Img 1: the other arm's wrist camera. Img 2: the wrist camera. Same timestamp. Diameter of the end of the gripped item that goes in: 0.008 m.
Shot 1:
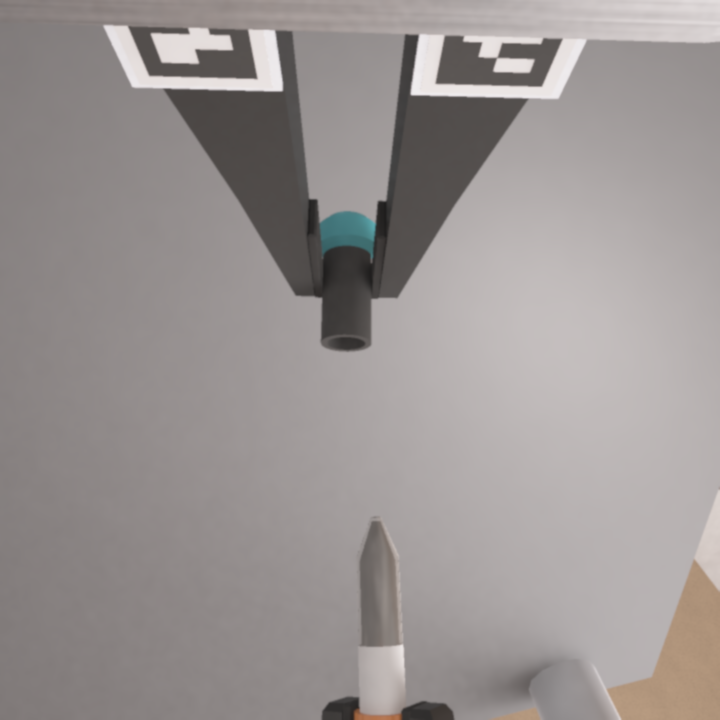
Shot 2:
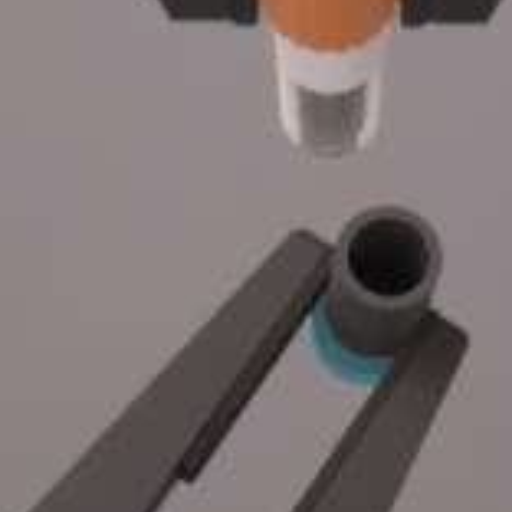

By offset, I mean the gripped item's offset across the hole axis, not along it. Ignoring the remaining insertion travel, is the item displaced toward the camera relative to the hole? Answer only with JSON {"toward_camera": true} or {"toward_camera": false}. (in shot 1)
{"toward_camera": true}
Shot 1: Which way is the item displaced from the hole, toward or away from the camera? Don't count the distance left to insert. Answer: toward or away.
toward
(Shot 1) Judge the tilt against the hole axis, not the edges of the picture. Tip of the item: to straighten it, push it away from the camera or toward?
Toward
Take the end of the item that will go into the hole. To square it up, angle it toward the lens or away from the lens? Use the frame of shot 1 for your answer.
Toward the lens
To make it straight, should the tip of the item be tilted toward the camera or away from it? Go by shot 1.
The tip should be tilted 3° toward the camera.
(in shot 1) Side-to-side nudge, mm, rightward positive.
-6 mm
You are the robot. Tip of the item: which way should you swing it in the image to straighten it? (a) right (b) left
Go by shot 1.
a
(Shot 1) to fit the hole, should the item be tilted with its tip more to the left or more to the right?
right
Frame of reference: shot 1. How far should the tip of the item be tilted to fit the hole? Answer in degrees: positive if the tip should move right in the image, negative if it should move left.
+2°
